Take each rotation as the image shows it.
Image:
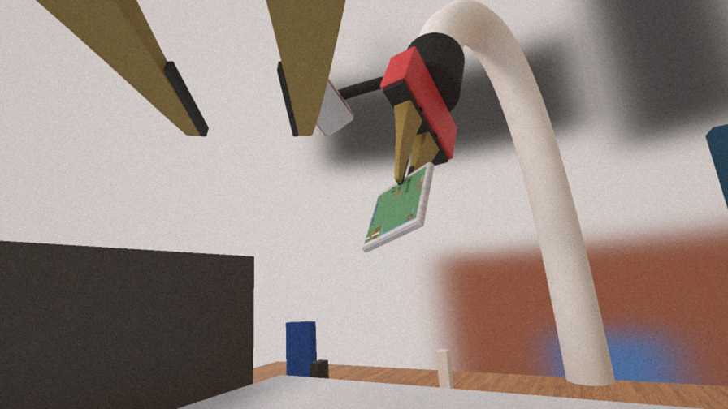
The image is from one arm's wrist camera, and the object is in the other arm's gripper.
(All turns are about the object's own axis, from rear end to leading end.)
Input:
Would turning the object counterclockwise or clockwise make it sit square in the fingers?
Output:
clockwise
